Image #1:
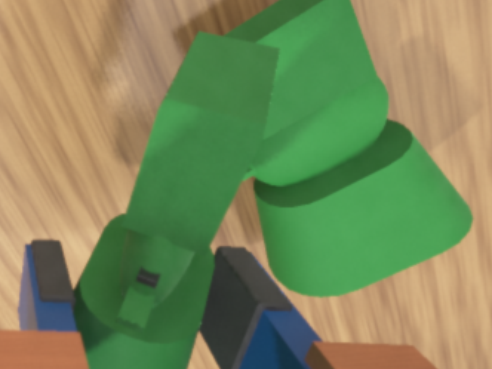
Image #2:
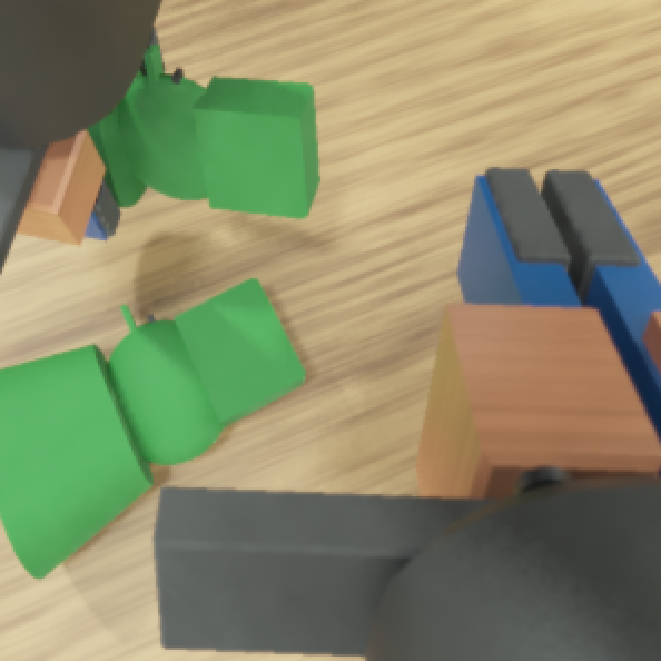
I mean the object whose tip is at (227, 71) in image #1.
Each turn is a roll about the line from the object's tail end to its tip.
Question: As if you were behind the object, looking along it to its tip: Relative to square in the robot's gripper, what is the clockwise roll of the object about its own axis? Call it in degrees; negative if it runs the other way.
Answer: -27
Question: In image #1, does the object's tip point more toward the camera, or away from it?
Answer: toward
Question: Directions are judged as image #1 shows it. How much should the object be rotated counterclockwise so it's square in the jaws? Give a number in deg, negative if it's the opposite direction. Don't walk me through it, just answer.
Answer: 27
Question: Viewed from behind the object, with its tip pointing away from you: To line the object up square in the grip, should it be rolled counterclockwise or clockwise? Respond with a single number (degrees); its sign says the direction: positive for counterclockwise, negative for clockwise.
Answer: -27
